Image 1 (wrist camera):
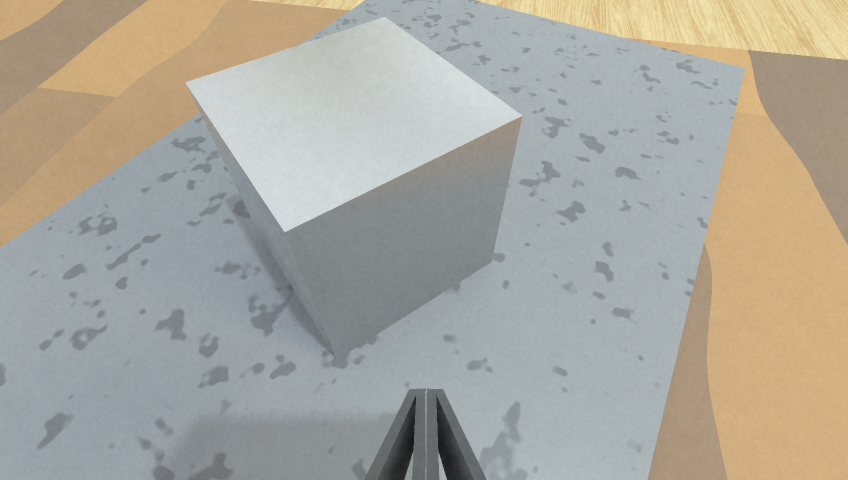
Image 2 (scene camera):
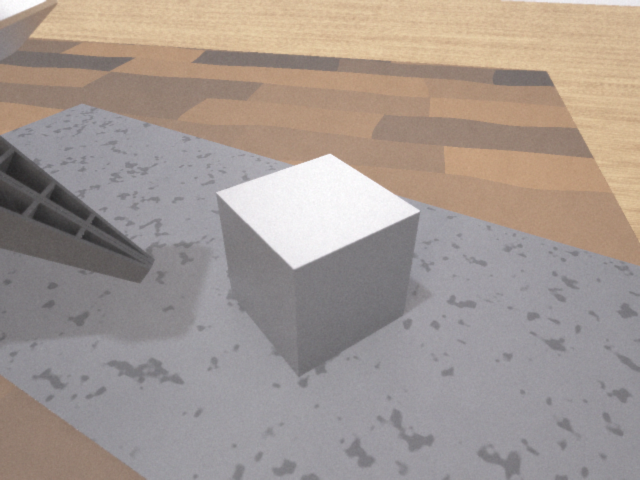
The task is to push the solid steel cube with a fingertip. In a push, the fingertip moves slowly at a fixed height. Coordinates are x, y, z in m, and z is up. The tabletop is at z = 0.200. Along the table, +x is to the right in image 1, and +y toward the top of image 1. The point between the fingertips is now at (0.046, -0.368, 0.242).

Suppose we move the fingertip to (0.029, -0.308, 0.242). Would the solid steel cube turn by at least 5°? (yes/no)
no
